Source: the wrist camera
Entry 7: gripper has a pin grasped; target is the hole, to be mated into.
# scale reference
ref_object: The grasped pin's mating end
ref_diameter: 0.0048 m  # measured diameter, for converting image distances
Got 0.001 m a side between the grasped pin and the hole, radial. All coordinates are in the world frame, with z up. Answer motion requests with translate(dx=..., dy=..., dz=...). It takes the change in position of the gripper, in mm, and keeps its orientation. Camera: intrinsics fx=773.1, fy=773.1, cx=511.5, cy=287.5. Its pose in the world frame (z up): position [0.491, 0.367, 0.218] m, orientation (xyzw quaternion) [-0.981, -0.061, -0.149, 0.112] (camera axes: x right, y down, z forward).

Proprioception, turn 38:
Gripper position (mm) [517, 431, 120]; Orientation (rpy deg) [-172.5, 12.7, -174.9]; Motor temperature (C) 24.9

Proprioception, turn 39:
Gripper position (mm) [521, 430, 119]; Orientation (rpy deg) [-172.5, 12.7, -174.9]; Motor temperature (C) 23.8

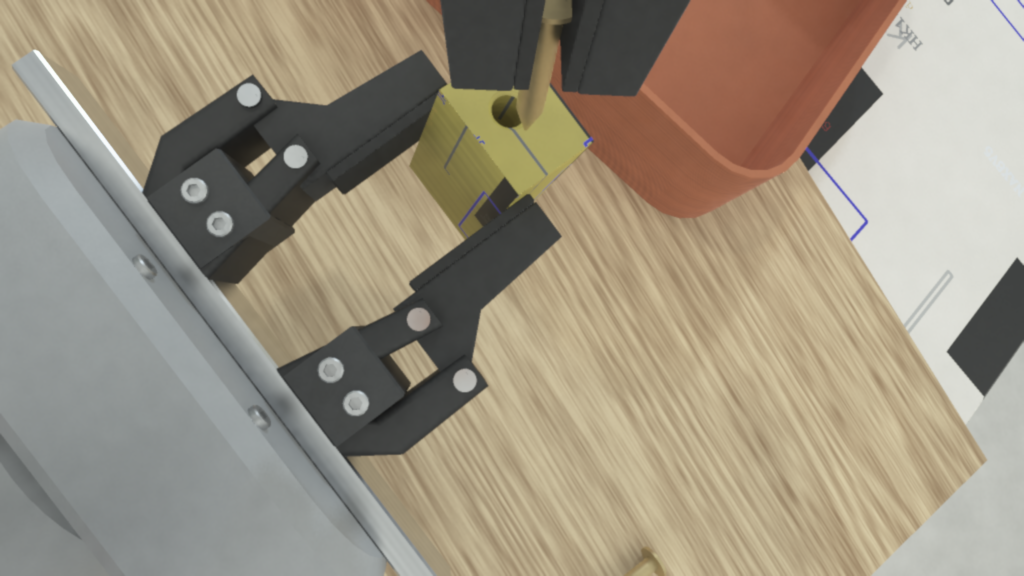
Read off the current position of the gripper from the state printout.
[521, 430, 119]

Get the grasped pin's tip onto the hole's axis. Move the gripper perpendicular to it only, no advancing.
translate(dx=-1, dy=7, dz=0)

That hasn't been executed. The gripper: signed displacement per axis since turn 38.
[4, -1, -1]
